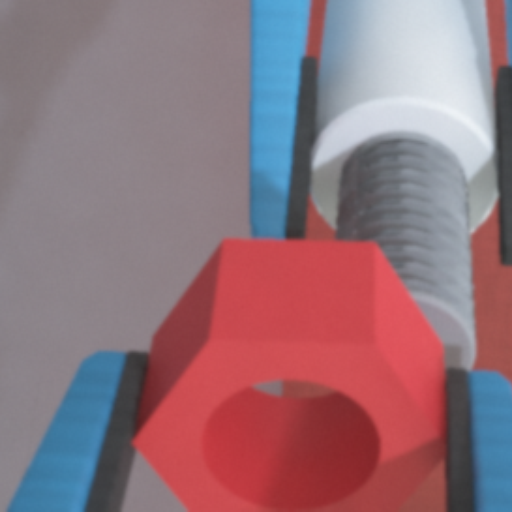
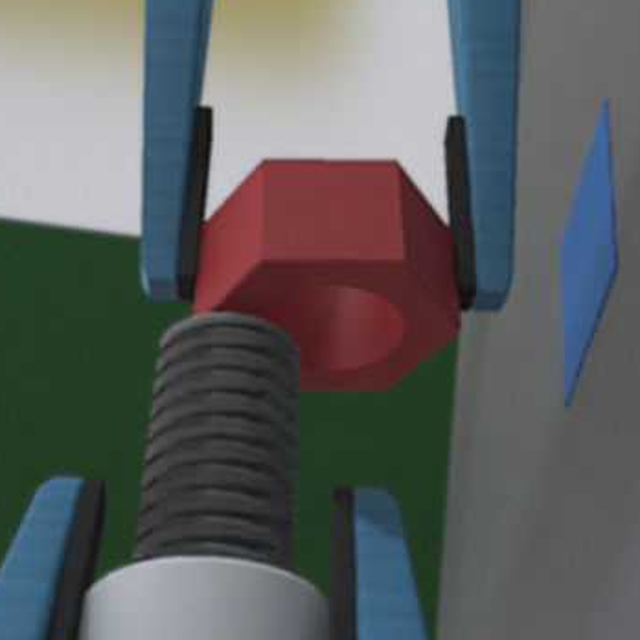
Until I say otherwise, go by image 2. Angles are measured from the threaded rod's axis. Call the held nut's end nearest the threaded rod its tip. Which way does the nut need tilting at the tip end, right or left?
Left
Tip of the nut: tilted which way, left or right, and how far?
2° to the right
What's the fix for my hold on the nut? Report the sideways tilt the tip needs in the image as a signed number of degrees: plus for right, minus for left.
-2°
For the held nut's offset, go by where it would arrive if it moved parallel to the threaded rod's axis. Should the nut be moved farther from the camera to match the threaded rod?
Yes
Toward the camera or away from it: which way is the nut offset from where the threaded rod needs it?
Toward
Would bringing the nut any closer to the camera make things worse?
Yes
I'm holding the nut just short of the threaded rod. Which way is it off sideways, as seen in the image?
Right.
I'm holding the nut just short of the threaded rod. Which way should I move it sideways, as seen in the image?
Left.
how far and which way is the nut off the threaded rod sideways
11 mm right
